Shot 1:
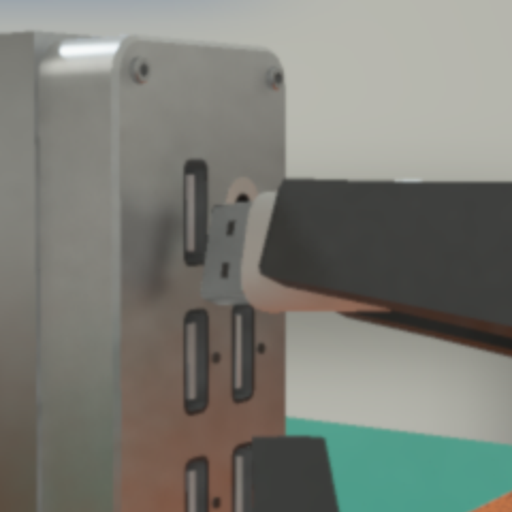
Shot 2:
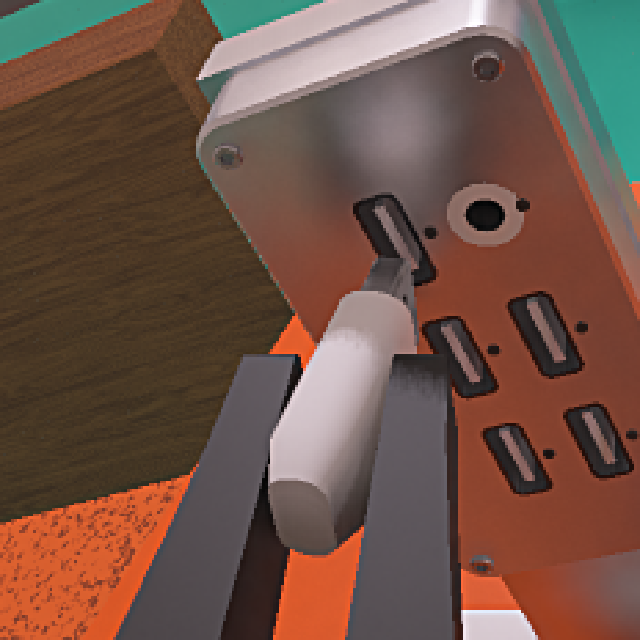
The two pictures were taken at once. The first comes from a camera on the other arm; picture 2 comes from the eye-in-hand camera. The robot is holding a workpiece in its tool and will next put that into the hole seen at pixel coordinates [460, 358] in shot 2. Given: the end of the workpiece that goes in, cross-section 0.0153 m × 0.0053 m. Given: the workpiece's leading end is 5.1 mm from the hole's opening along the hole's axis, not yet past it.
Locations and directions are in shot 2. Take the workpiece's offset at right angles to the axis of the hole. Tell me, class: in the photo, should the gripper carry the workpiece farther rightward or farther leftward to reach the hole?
It should carry it farther rightward.
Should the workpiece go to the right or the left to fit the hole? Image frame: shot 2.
It should go to the right.
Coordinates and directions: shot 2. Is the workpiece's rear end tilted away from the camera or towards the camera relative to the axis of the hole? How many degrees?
towards, 1°
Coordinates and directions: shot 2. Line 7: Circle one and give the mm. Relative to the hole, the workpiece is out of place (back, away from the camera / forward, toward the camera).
Forward, toward the camera, 14.2 mm
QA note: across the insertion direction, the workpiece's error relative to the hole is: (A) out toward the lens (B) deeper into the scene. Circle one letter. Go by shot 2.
A
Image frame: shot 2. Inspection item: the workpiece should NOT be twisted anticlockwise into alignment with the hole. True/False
False
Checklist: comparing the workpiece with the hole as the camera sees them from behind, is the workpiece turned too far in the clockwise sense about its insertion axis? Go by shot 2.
Yes
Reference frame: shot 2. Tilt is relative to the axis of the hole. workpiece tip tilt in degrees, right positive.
8
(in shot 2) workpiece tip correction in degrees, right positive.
-8
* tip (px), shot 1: (216, 254)
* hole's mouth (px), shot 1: (196, 361)
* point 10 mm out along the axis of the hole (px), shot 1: (249, 367)
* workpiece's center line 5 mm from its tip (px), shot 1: (241, 253)
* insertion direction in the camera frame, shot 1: [-0.75, -0.02, 0.66]
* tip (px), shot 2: (397, 300)
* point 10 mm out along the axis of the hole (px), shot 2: (455, 403)
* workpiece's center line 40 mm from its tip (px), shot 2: (308, 505)
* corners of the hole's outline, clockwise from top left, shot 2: (423, 326), (457, 317), (496, 388), (463, 396)
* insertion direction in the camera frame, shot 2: [0.12, -0.55, 0.82]
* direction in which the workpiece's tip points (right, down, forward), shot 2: [0.26, -0.51, 0.82]
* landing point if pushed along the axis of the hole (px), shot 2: (402, 278)
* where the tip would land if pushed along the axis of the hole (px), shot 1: (189, 253)
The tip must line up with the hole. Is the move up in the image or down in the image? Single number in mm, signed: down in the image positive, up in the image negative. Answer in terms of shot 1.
17.2
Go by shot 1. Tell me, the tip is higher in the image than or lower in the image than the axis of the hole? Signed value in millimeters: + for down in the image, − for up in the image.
-17.2
